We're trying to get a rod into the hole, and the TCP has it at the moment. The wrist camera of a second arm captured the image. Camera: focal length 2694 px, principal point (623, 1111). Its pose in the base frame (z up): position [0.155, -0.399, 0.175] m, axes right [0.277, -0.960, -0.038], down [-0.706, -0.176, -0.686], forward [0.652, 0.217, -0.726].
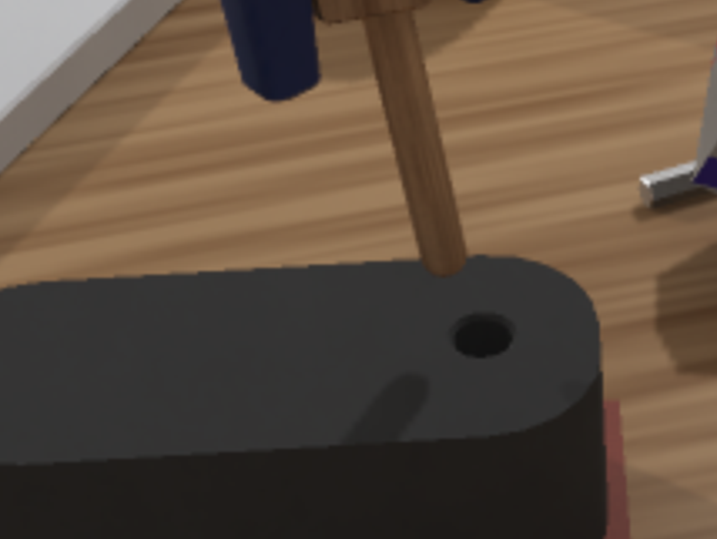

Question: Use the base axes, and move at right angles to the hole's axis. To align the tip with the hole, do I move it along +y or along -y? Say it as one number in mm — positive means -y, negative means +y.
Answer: 3.6
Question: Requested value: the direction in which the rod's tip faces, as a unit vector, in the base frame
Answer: [0.13, -0.08, -0.99]
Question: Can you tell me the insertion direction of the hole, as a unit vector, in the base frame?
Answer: [0.13, 0.05, -0.99]
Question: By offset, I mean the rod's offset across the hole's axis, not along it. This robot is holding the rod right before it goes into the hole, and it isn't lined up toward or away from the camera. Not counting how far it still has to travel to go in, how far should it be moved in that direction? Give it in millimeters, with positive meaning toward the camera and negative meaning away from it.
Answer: +2.4 mm
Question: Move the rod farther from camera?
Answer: No
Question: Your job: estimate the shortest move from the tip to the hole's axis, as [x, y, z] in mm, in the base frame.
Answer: [-1.2, -3.6, -0.3]
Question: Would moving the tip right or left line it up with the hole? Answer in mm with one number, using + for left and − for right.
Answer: -2.9
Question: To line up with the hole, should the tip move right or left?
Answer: Right
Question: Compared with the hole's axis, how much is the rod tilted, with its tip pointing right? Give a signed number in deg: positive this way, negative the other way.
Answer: 7
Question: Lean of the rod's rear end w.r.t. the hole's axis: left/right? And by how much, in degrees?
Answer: 7 degrees left
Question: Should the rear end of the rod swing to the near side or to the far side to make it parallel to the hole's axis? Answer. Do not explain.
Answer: Near side
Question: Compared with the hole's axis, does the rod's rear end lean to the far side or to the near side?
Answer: Far side
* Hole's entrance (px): (482, 334)
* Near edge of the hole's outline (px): (484, 354)
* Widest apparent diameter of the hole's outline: 59 px
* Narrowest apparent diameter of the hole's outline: 38 px
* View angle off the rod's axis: 56 degrees
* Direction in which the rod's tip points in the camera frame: [0.15, 0.60, 0.78]
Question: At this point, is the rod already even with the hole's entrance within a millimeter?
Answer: No
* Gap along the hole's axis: 6.2 mm
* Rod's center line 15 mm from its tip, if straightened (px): (435, 143)
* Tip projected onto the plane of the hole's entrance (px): (453, 322)
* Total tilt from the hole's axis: 7 degrees
